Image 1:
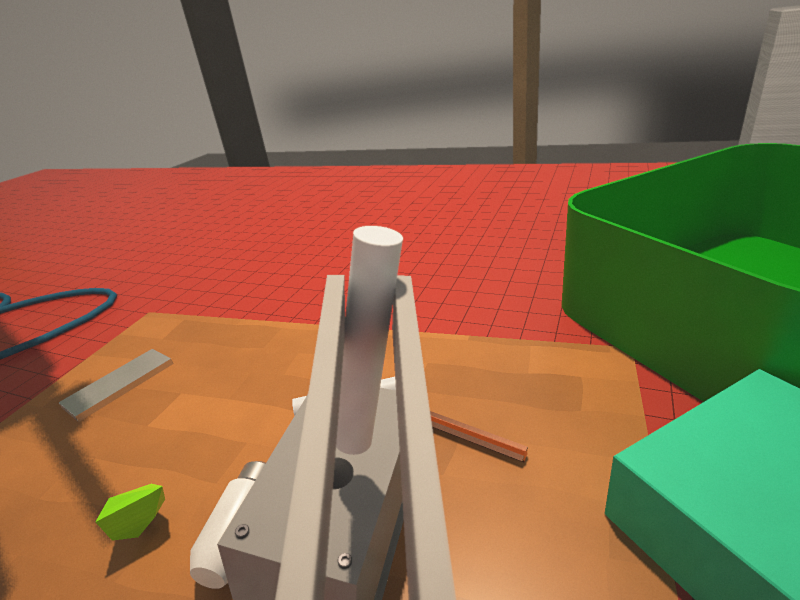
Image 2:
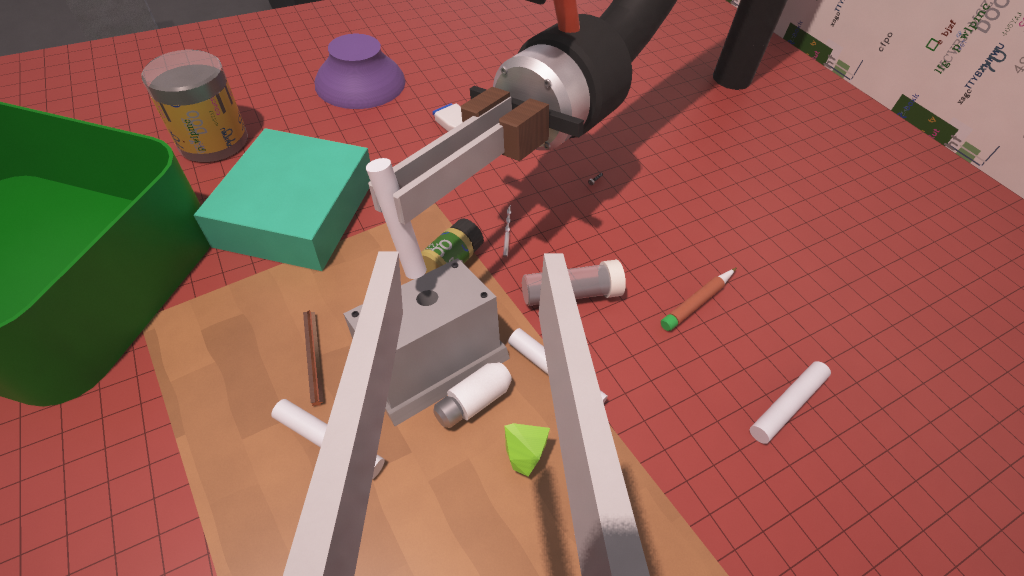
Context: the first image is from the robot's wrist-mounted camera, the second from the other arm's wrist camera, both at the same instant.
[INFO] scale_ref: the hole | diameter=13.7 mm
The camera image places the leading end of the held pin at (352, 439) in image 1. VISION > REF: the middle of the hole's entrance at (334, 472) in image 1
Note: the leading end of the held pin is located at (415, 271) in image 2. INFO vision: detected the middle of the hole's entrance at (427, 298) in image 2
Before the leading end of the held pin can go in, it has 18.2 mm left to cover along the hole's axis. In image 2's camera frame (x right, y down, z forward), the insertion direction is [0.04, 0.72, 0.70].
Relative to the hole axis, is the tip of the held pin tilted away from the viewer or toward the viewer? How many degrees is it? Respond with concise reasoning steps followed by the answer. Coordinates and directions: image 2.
If it were straight, the held pin would be seen about 48° from end-on
It's seen about 51° from end-on
Its rear end leans 51 - 48 = 3° away from the viewer, so its tip points toward the viewer
Answer: toward, 3 degrees
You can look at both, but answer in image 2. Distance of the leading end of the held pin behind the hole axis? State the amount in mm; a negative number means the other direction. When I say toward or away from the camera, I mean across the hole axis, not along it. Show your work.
Image 2: tip at (415, 271), hole at (427, 298)
Image 1: tip at (352, 439), hole at (334, 472)
Let g be the gap along the axis, d the offset away from image 2's camera, and s the offset to the right in image 2
s ≈ -3.4 mm
In image 2 it looks 17.0 mm out along the axis: 0.71 g + 0.71 d = 17.0
In image 1 it looks 9.9 mm out along the axis: 0.61 g - 0.55 d - 0.57 s = 9.9
Solving: g = 18.2 mm, d = 5.7 mm
Answer: 5.7
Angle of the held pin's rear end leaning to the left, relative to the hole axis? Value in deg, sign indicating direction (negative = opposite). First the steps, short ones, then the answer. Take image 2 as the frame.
Tip at (415, 271)
50 mm back along its center line: (391, 203)
If it were straight, that would be at (401, 203)
The difference has a component of 9.4 px to the left
At about 1.88 px/mm, that's 9.4 / 1.88 = 5.0 mm
Its rear end leans asin(5.0 / 50) = 6° that way, so its tip points to the right
Answer: 6
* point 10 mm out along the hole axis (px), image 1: (333, 454)
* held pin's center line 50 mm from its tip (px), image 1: (368, 313)
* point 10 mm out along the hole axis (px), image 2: (424, 286)
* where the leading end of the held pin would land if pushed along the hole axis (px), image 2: (420, 292)
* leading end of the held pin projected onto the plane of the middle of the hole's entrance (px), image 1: (353, 474)
